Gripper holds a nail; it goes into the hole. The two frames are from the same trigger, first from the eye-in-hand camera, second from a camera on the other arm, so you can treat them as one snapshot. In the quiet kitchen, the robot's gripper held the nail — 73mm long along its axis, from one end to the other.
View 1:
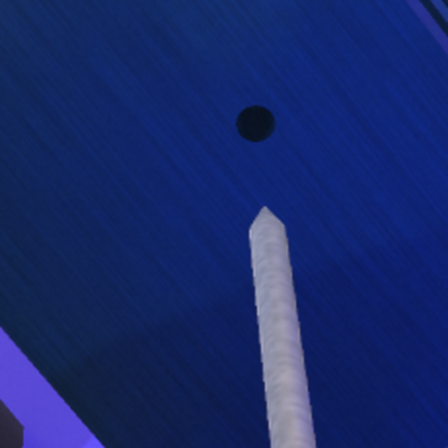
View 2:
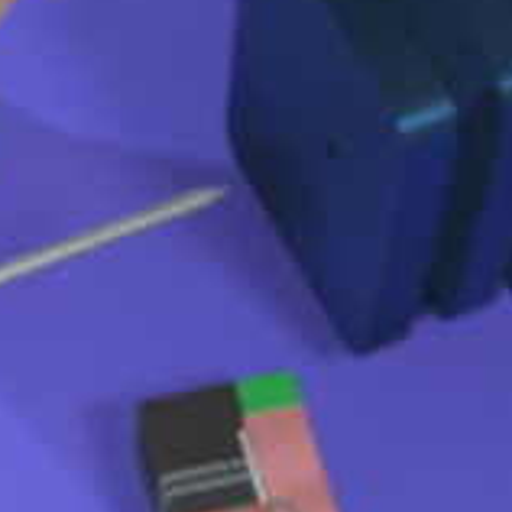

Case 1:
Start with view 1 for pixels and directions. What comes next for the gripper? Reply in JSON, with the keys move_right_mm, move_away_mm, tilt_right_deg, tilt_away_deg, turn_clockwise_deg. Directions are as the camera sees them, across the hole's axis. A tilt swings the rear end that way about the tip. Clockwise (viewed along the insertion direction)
{"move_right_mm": 0.2, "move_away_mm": 0.0, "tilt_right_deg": 0, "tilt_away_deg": 1, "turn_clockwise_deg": 0}

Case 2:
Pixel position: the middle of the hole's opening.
(255, 123)

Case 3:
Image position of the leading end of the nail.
(264, 209)

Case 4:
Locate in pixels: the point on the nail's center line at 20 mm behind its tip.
(281, 347)

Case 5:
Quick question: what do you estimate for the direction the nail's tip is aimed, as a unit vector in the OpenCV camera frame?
[0.01, -0.24, 0.97]

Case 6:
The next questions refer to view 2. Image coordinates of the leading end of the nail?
(227, 189)

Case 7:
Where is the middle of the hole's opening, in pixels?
(331, 150)

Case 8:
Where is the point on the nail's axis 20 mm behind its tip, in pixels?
(85, 242)

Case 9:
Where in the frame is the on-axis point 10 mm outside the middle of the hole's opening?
(262, 177)

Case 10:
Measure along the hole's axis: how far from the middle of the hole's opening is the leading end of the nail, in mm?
15 mm

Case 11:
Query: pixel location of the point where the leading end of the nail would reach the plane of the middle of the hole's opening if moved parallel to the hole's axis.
(330, 148)

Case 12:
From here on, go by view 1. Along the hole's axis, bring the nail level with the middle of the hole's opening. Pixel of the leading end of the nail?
(252, 124)

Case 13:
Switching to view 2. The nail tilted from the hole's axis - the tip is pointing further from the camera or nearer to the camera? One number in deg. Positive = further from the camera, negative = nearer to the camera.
0.9
